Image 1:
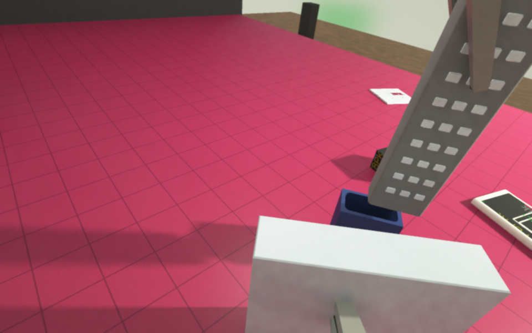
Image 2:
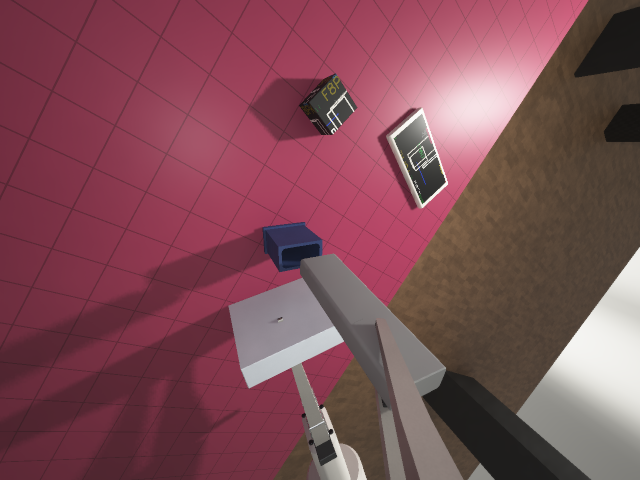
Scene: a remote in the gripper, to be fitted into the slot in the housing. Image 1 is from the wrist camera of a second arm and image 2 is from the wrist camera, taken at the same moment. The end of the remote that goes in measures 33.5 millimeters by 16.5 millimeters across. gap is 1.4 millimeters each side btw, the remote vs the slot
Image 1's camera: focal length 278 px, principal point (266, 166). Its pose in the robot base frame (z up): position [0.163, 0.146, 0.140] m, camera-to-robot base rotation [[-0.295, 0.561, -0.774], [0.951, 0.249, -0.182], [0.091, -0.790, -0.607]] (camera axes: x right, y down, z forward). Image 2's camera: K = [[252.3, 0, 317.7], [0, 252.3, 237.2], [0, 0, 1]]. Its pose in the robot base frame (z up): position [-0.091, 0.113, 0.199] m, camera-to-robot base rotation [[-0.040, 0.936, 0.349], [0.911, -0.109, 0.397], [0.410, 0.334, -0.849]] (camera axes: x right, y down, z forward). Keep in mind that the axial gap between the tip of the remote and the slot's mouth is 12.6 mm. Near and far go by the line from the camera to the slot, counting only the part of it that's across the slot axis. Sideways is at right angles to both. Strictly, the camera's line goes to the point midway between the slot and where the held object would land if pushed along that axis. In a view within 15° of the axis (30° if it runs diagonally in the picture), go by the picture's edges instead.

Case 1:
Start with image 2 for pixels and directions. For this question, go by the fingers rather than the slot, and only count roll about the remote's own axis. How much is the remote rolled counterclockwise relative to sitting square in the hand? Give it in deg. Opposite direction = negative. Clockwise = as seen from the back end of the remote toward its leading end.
0.0
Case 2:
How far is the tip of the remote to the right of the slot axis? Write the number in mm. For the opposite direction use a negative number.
5.7
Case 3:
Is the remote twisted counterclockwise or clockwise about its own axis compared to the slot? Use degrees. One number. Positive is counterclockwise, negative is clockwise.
-0.6
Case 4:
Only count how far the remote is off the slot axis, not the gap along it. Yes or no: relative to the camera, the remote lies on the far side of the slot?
Yes
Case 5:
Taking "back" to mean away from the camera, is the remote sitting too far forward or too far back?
too far back
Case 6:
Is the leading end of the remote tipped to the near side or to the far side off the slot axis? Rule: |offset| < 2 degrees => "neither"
near side
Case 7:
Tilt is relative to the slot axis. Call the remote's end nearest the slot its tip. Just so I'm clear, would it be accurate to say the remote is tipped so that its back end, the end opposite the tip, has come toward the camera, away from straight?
No
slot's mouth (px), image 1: (370, 206)
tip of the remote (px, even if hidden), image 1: (393, 201)
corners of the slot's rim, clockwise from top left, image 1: (345, 191), (395, 203), (398, 223), (344, 209)
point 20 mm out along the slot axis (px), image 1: (380, 185)
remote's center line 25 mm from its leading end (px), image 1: (409, 174)
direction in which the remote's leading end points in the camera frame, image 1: [-0.07, 0.73, 0.68]
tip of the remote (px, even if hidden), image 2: (317, 263)
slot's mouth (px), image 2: (301, 255)
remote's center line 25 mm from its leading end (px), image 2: (330, 279)
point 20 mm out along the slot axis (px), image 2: (309, 265)
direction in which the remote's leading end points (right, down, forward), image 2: [-0.41, -0.42, 0.81]
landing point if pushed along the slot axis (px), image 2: (312, 258)
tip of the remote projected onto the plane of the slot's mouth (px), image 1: (386, 214)
